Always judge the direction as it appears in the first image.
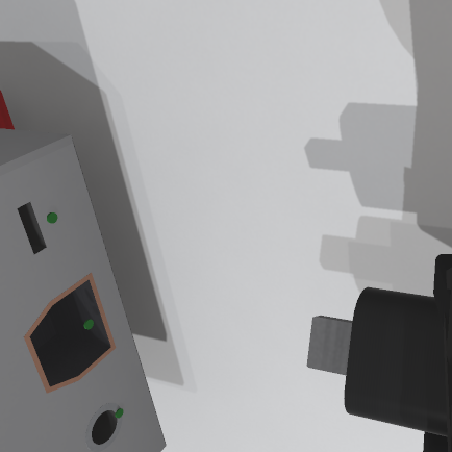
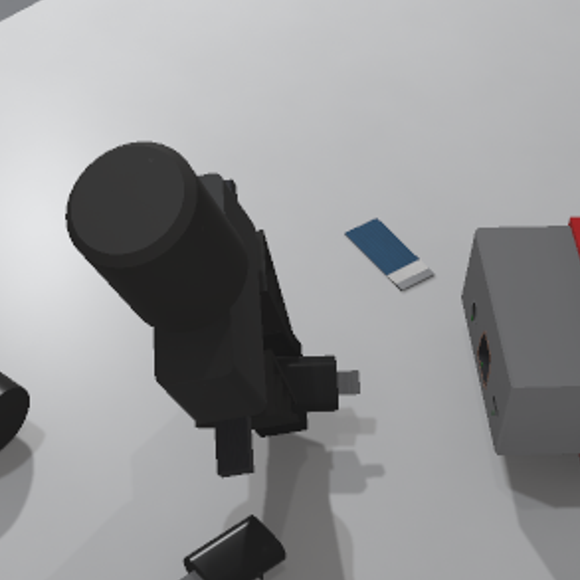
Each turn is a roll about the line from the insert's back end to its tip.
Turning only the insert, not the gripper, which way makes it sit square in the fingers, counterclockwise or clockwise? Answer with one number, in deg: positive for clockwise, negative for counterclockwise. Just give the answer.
-14

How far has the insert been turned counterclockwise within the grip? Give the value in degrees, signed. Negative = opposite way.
-14
